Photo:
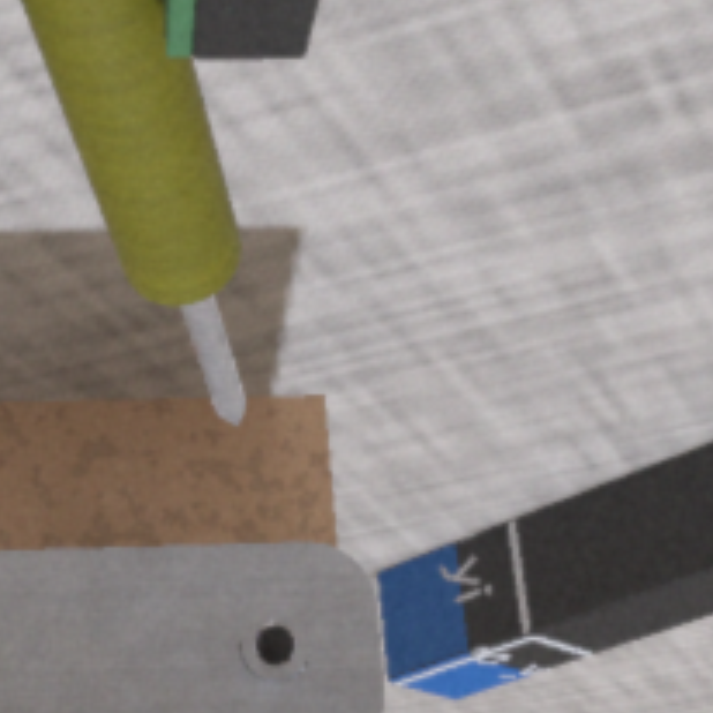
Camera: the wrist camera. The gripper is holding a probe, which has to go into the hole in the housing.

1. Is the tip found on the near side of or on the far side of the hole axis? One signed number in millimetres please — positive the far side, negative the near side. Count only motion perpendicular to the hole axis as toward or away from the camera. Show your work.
Tip at (236, 423), hole at (275, 643)
Gap along the axis ≈ 38.1 mm
Pushed straight in, it lands at (215, 565)
Its miss has a component of 64.6 px to the far side
Scale that way ≈ 8.93 px/mm
Offset = 64.6 / 8.93 = 7.2 mm
Answer: 7.2

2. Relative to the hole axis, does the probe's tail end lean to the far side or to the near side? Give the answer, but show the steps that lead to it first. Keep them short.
Tip at (236, 423)
50 mm back along its center line: (151, 159)
If it were straight, that would be at (277, 151)
The difference has a component of 25.5 px to the near side
At about 11.29 px/mm, that's 25.5 / 11.29 = 2.3 mm
Its tail end leans asin(2.3 / 50) = 3° that way, so its tip points to the far side
Answer: near side

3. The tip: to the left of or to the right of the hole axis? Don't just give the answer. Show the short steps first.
Tip at (236, 423), hole at (275, 643)
Gap along the axis ≈ 38.1 mm
Pushed straight in, it lands at (215, 565)
Its miss has a component of 73.8 px left
Scale that way ≈ 9.09 px/mm
Offset = 73.8 / 9.09 = 8.1 mm
Answer: left

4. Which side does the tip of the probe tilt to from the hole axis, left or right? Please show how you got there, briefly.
Tip at (236, 423)
50 mm back along its center line: (151, 159)
If it were straight, that would be at (277, 151)
The difference has a component of 121.9 px left
At about 13.13 px/mm, that's 121.9 / 13.13 = 9.3 mm
Its tail end leans asin(9.3 / 50) = 11° that way, so its tip points right
Answer: right

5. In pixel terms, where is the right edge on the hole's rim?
(294, 647)

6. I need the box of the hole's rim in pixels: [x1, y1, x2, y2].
[256, 624, 295, 663]

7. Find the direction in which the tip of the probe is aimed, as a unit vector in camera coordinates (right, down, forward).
[0.13, 0.58, 0.81]

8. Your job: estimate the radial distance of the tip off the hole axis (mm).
10.9
